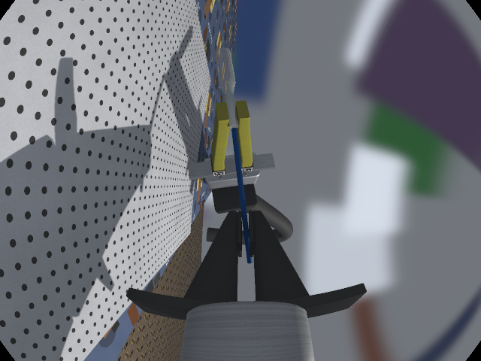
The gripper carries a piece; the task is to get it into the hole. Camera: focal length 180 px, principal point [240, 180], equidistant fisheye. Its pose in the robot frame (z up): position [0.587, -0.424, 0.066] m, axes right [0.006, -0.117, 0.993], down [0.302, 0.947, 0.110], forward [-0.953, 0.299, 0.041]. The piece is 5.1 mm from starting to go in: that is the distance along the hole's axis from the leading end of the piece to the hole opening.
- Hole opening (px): [234, 127]
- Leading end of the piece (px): [234, 128]
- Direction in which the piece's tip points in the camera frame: [-0.12, -0.99, 0.00]
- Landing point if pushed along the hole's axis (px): [233, 122]
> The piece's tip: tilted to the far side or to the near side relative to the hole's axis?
Near side
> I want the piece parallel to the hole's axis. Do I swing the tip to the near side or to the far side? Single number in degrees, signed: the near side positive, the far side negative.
-8
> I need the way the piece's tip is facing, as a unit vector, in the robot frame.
[-0.30, -0.93, -0.23]
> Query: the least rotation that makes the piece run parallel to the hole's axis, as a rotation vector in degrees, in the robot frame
[2, 1, -7]
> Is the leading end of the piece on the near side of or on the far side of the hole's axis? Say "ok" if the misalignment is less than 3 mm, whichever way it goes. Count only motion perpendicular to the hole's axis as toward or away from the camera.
Near side
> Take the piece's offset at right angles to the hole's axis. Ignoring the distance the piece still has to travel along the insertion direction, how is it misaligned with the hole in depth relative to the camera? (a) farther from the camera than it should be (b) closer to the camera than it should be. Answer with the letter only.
b
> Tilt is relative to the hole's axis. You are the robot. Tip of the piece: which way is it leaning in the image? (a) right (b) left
a
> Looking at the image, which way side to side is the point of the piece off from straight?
Right
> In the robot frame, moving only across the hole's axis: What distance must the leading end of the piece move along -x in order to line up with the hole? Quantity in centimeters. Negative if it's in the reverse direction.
0.78
